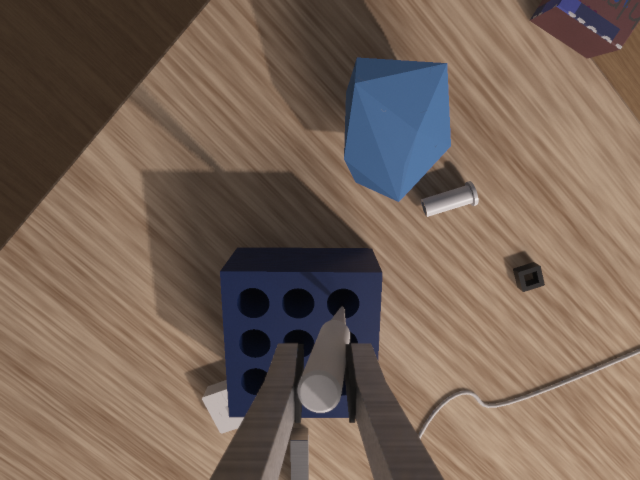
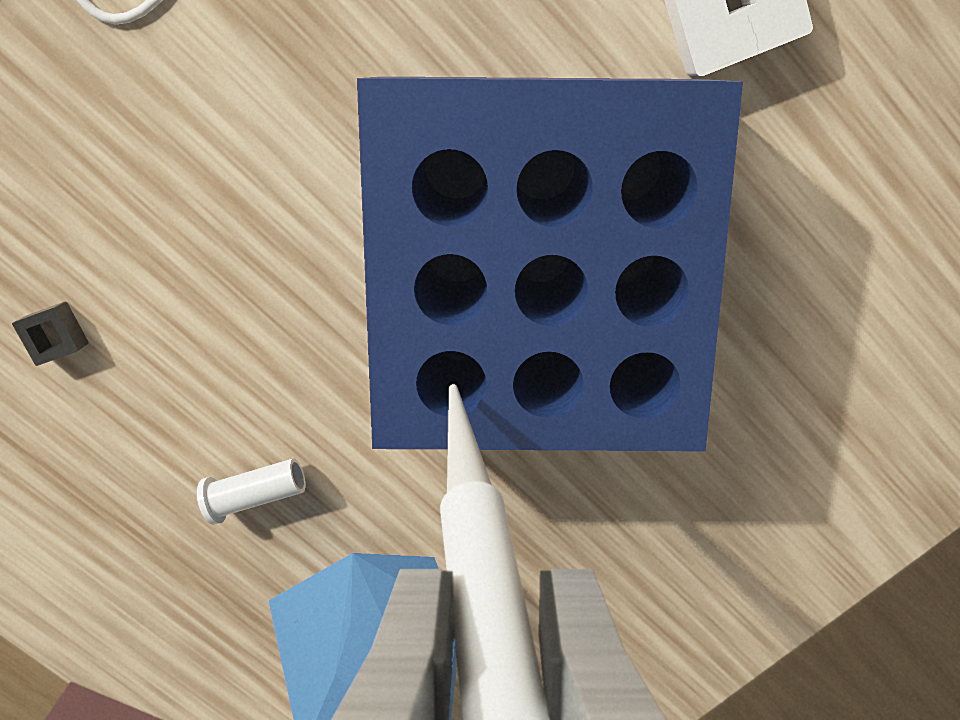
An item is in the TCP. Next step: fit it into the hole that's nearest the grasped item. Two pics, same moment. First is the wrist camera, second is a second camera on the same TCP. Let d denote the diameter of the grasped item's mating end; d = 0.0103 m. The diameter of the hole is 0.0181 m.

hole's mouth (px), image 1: (343, 303)
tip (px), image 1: (342, 308)
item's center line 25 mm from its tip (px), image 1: (338, 321)
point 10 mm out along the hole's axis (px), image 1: (344, 311)
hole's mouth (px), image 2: (451, 384)
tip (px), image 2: (453, 387)
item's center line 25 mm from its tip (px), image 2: (462, 445)
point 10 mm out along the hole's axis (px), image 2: (449, 398)
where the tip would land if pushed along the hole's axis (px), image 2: (454, 381)
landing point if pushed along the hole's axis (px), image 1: (341, 305)
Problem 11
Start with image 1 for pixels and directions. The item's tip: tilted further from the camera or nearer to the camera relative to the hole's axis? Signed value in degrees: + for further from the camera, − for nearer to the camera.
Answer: 11
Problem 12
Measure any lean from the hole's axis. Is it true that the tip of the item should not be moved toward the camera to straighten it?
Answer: No
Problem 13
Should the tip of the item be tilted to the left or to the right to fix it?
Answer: The tip should be tilted to the left.
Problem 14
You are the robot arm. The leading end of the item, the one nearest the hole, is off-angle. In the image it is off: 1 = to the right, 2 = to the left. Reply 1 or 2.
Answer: 1
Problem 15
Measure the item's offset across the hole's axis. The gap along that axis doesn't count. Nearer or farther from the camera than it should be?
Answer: farther
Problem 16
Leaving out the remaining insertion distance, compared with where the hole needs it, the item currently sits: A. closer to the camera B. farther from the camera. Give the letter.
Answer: B
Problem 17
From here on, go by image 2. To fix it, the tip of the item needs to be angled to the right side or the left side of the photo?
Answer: It needs to be angled to the right side.
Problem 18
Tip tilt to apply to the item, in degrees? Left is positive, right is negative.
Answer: -8°
